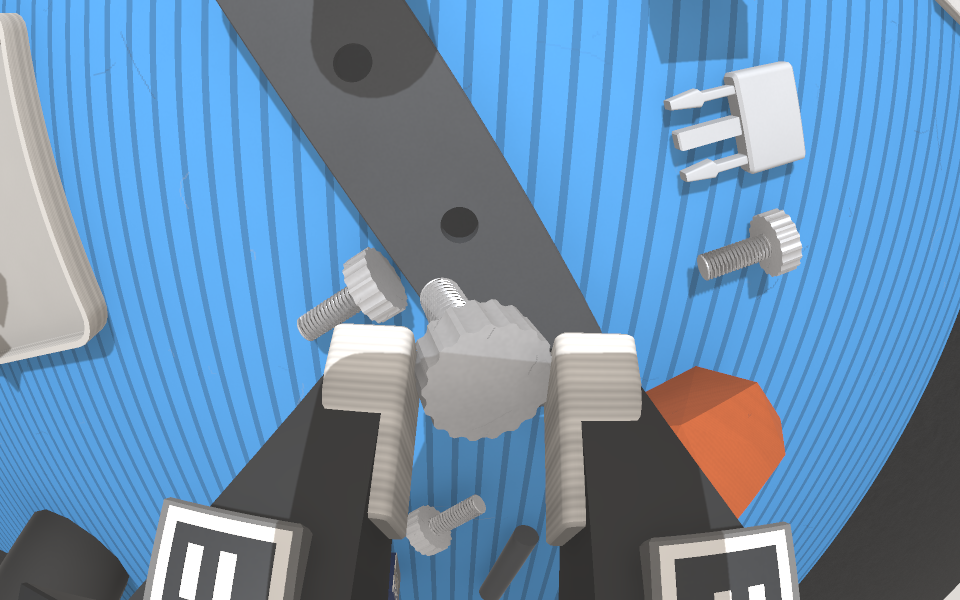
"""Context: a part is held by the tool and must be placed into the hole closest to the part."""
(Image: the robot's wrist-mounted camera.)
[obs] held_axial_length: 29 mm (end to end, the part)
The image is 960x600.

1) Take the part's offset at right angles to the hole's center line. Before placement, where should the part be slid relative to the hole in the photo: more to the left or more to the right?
It should be slid more to the right.

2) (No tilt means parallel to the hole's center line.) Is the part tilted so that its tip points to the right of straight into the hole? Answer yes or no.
no

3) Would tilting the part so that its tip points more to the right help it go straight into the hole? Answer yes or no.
yes

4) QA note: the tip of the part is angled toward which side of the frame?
Left

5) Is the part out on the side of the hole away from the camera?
Yes

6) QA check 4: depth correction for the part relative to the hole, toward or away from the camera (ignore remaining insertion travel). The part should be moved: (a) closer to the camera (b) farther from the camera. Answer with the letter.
a
